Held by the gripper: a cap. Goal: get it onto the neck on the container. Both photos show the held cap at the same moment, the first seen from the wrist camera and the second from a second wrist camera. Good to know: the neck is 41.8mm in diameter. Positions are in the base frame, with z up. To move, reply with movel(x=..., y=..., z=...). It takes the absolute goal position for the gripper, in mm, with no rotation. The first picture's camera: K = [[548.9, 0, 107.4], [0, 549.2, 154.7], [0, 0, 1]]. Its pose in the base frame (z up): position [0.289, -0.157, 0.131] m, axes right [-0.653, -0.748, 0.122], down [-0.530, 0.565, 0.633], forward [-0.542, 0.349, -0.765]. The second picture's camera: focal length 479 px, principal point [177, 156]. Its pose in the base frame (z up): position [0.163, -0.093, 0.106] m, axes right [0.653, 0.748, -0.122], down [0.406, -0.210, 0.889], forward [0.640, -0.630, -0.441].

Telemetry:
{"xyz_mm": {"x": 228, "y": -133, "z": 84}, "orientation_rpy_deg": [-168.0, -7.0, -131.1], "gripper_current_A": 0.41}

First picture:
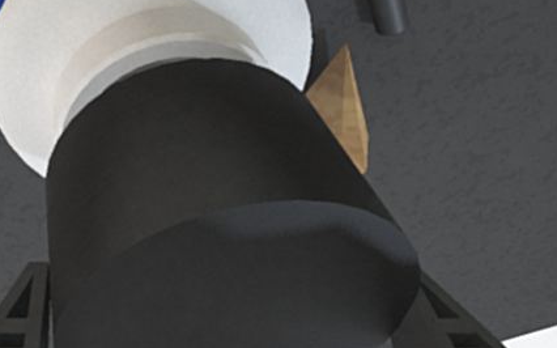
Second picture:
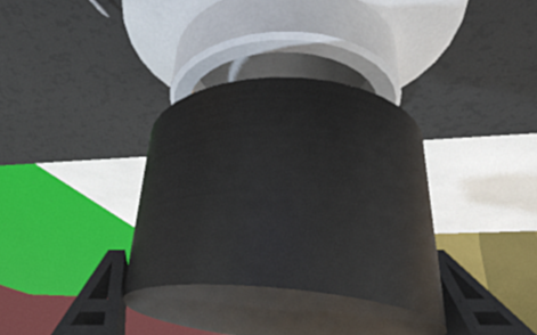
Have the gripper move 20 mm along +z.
movel(x=228, y=-133, z=104)
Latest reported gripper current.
0.41 A
